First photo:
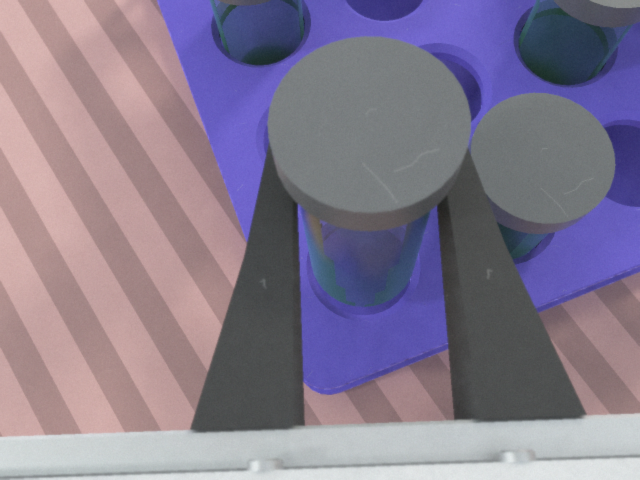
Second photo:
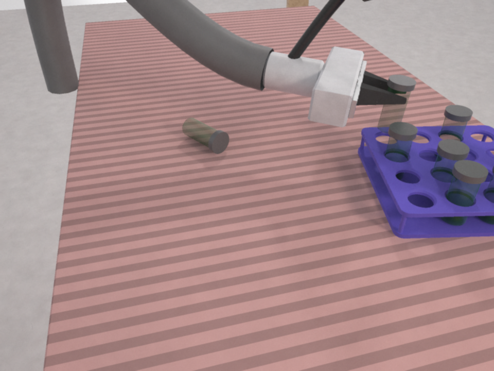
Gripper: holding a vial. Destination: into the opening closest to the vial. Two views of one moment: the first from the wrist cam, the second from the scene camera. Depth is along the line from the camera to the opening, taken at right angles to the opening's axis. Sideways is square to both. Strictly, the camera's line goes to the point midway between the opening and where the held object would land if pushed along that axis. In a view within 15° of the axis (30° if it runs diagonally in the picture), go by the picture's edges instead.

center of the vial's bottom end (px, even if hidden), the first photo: (362, 257)
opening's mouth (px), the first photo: (363, 264)
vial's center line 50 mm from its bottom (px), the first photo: (366, 169)
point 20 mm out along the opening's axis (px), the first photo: (366, 244)
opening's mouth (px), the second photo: (386, 137)
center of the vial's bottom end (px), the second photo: (387, 129)
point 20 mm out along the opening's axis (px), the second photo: (389, 124)
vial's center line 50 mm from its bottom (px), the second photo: (398, 93)
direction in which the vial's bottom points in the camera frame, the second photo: [-0.07, 0.79, 0.60]
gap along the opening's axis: 12.0 mm
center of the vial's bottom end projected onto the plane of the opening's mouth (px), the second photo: (385, 137)
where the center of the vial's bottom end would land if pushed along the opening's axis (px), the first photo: (361, 268)
